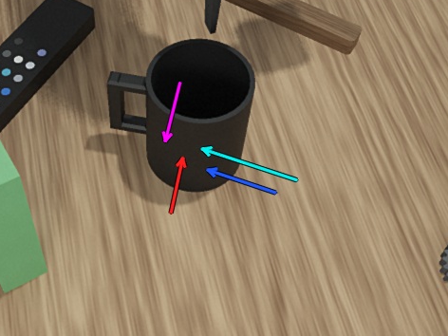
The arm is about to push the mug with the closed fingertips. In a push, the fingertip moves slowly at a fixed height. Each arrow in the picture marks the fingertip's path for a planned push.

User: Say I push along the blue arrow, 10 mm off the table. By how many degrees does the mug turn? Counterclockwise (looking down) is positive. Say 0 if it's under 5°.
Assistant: -12
